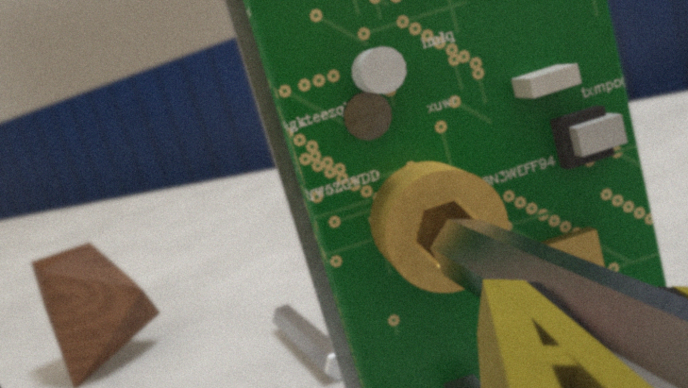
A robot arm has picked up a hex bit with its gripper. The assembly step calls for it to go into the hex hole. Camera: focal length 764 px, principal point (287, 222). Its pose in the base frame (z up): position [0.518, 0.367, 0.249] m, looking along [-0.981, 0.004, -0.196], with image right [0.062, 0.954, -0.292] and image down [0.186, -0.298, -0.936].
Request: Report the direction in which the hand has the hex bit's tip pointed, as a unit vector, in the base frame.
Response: [-1.00, -0.09, 0.00]
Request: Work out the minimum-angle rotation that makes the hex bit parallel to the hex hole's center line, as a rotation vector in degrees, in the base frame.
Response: [0, 0, -4]
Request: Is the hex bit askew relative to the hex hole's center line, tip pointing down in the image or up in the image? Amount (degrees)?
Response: down, 1°
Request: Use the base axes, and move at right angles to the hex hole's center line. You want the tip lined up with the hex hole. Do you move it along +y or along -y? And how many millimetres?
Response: +y, 0.3 mm
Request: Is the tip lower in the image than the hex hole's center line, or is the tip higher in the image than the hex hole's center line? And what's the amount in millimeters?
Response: lower, 0.8 mm
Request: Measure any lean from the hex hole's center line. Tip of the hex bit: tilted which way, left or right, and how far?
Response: 4° to the left
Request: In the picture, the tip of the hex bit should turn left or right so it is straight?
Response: right
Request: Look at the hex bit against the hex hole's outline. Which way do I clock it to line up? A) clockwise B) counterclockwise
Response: B
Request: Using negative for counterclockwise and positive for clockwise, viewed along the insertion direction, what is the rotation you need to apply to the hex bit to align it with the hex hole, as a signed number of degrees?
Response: -19°
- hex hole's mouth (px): (447, 232)
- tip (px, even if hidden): (460, 246)
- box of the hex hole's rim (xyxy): [417, 202, 476, 261]
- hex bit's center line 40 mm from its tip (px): (618, 326)
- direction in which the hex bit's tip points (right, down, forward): [-0.15, -0.16, 0.98]
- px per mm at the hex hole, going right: 6.4
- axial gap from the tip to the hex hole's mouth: 7.0 mm
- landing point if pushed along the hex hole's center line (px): (446, 237)
